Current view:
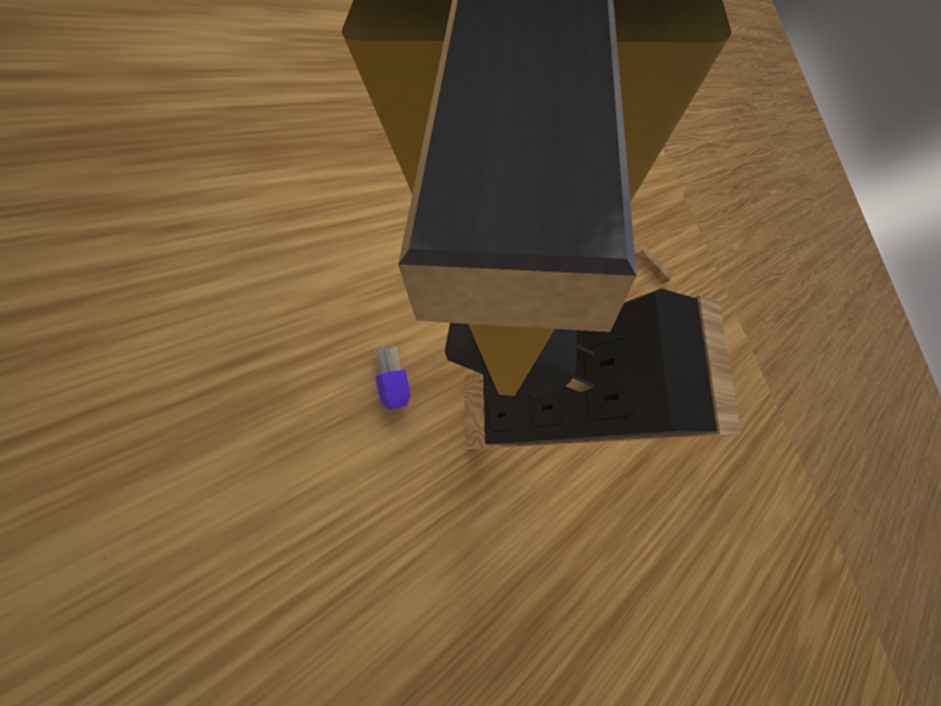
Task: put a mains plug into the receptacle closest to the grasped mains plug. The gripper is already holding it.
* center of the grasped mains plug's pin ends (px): (588, 372)
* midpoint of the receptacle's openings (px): (607, 380)
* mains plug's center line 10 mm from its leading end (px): (567, 363)
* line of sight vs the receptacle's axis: 42.1°
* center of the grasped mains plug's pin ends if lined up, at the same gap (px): (594, 378)
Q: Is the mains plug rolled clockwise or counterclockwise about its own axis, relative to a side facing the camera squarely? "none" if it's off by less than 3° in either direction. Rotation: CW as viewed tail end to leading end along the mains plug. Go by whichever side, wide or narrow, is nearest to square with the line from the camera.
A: counterclockwise
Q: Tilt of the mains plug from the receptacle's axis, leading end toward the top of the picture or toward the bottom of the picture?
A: down
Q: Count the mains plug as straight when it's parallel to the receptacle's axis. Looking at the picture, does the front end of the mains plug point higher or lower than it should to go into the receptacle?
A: lower
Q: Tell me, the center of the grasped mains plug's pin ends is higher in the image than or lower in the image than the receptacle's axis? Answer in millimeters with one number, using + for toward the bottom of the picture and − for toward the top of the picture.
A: -2.0
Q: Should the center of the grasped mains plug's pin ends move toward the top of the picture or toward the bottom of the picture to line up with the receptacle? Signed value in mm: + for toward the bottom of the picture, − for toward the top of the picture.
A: 2.0
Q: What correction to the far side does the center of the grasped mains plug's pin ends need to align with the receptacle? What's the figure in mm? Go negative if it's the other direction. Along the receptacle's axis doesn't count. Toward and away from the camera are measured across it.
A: -3.3
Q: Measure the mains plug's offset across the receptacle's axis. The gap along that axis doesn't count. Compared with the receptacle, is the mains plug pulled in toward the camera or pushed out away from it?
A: Pushed out
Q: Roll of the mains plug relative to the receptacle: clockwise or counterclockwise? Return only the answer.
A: counterclockwise
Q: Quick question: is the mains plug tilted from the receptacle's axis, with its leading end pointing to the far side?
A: no
